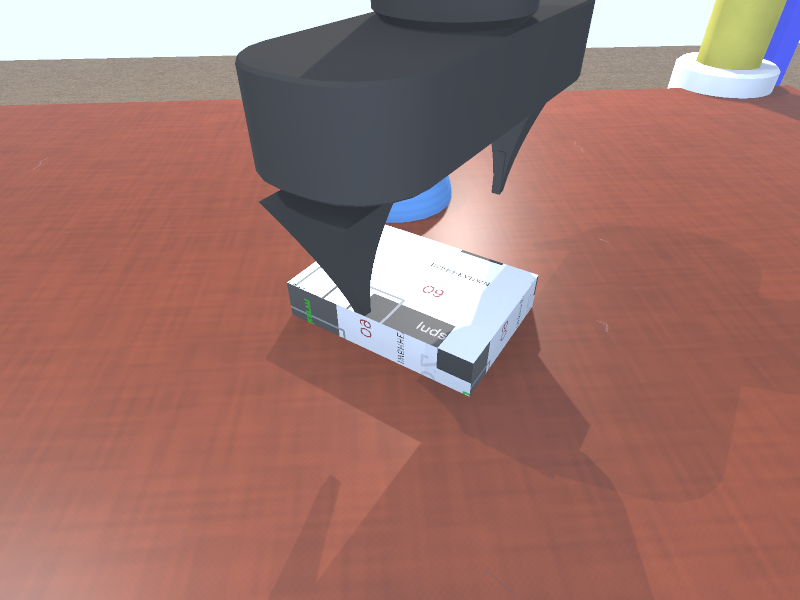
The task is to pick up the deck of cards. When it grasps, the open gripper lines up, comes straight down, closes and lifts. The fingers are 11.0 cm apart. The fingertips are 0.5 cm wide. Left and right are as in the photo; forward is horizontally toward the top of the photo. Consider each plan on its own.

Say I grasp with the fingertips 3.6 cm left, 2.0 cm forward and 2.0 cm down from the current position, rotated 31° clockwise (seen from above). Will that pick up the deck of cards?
No.

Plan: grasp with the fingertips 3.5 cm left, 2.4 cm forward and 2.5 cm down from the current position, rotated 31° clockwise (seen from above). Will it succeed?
No.

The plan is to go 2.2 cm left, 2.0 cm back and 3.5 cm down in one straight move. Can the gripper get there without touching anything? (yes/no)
no

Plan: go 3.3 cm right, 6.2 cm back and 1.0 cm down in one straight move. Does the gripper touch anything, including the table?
No

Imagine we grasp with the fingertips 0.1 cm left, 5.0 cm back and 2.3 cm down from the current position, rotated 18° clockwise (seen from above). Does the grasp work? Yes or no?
No

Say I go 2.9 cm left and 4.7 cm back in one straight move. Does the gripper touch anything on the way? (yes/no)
no

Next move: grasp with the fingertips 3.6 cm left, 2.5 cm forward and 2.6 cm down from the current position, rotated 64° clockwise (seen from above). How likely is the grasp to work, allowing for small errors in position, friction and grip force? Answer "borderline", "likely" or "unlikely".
unlikely

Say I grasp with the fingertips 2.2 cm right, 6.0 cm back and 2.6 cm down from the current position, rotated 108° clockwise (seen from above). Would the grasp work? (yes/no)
no

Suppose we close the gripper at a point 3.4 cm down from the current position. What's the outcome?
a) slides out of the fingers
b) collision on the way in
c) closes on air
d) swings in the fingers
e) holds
b

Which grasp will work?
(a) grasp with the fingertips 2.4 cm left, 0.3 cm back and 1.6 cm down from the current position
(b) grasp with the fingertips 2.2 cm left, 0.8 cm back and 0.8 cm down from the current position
(a)

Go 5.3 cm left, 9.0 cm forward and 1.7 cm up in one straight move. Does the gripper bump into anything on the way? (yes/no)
no

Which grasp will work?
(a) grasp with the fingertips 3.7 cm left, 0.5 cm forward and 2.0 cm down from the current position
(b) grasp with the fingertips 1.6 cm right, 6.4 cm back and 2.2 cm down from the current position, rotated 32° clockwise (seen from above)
(a)
